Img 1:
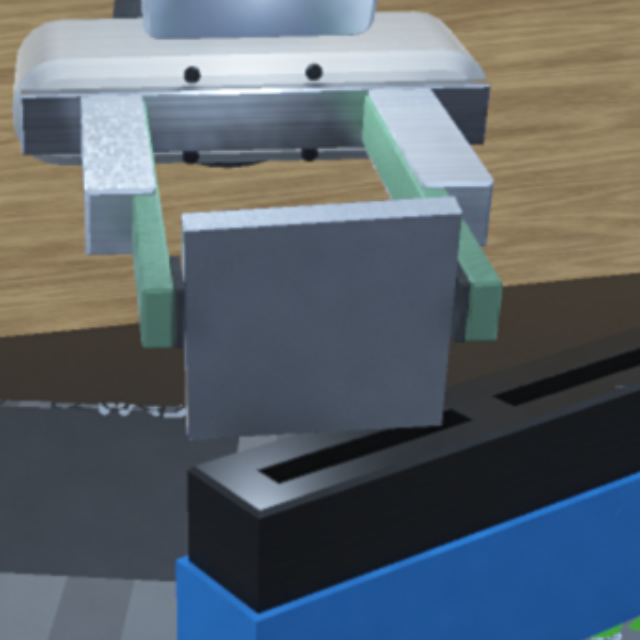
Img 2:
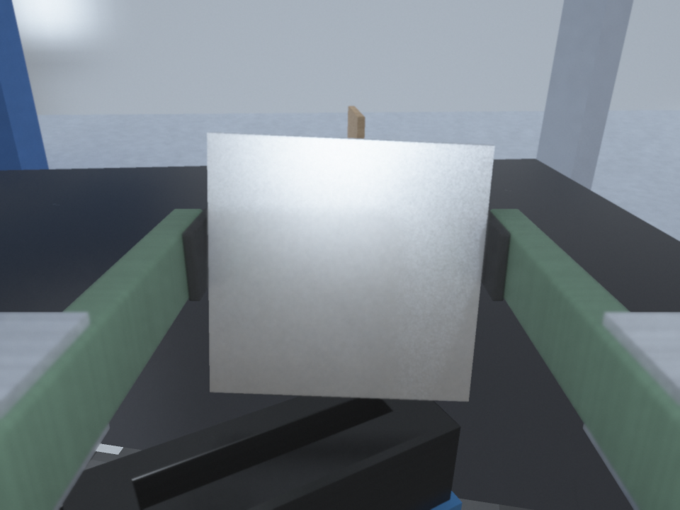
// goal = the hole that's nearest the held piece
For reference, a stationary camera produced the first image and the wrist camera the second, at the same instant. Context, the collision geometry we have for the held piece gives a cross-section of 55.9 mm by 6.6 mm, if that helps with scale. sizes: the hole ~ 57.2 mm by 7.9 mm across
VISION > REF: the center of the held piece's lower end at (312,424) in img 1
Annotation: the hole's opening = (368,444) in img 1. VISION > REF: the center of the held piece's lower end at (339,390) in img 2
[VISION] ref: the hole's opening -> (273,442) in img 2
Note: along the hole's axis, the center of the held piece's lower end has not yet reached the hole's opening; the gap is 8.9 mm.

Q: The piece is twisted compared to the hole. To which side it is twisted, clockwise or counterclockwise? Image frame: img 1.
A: Clockwise
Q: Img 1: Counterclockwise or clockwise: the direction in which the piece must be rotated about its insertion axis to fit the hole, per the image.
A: counterclockwise
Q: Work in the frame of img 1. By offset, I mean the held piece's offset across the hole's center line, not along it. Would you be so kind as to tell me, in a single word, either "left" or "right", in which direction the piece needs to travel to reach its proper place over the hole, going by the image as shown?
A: right
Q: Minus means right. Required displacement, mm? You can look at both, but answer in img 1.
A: -12.7 mm
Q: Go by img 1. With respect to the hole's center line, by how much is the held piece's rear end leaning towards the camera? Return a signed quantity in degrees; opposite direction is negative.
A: +13
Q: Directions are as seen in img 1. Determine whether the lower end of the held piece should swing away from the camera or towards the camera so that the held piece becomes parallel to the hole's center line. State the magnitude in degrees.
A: 13 degrees towards
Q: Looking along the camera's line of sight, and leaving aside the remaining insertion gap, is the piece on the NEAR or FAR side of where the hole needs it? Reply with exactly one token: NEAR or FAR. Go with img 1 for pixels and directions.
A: NEAR
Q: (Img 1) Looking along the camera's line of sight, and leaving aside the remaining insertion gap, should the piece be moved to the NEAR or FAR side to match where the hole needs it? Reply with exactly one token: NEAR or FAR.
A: FAR
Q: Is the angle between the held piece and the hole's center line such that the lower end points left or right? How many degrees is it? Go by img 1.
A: 1 degree left
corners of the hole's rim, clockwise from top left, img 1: (257,470), (451,407), (474,419), (278,483)
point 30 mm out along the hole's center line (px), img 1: (373,323)
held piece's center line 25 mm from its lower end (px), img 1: (315,332)
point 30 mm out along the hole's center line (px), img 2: (268,325)
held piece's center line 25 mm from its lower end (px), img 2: (344,281)
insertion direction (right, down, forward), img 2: [-0.02, 0.90, 0.43]
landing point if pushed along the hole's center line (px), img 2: (339,421)
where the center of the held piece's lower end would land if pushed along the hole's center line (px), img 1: (311,459)
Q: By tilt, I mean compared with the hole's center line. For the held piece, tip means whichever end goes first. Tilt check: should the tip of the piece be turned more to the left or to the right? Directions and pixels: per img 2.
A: right
